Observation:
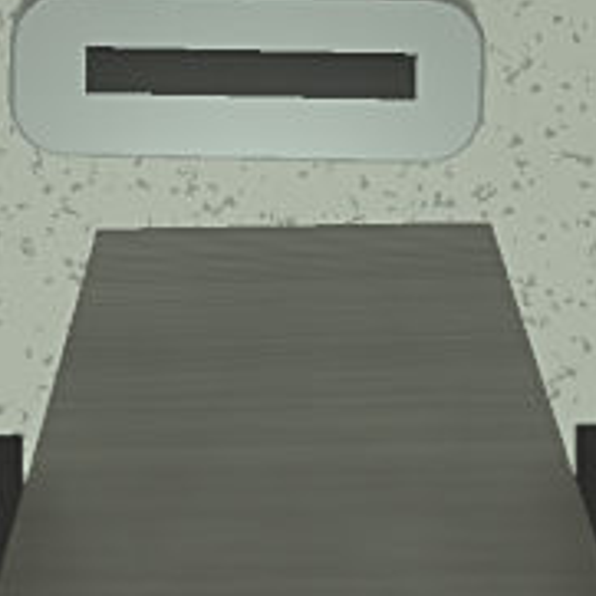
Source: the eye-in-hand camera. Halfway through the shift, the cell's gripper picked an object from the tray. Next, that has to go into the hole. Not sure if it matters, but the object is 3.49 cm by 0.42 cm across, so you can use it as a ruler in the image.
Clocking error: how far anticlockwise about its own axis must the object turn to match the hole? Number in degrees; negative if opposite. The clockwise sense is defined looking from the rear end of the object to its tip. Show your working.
Across its tip, its midline runs from (97, 251) to (490, 244)
Matched to the hole, that would run from (97, 241) to (490, 254)
So it's rolled about 3° anticlockwise
Answer: -3
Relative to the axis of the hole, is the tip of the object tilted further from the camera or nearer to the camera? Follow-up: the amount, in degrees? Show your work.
Tip at (294, 247)
50 mm back along its center line: (300, 540)
If it were straight, that would be at (328, 586)
The difference has a component of 46.6 px nearer to the camera
At about 15.53 px/mm, that's 46.6 / 15.53 = 3.0 mm
Its rear end leans asin(3.0 / 50) = 3° that way, so its tip points further from the camera
Answer: Further, 3°
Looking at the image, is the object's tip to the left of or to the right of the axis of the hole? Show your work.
Tip at (294, 247), hole at (251, 73)
Gap along the axis ≈ 36.5 mm
Pushed straight in, it lands at (279, 107)
Its miss has a component of 25.2 px to the right
Scale that way ≈ 9.22 px/mm
Offset = 25.2 / 9.22 = 2.7 mm
Answer: Right
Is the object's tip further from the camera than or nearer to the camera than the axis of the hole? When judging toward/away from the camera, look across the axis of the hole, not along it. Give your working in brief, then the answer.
Tip at (294, 247), hole at (251, 73)
Gap along the axis ≈ 36.5 mm
Pushed straight in, it lands at (279, 107)
Its miss has a component of 36.3 px further from the camera
Scale that way ≈ 9.01 px/mm
Offset = 36.3 / 9.01 = 4.0 mm
Answer: Further
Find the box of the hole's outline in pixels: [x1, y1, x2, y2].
[84, 46, 417, 100]
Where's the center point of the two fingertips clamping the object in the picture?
(299, 494)
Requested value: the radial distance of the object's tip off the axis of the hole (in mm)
4.9 mm
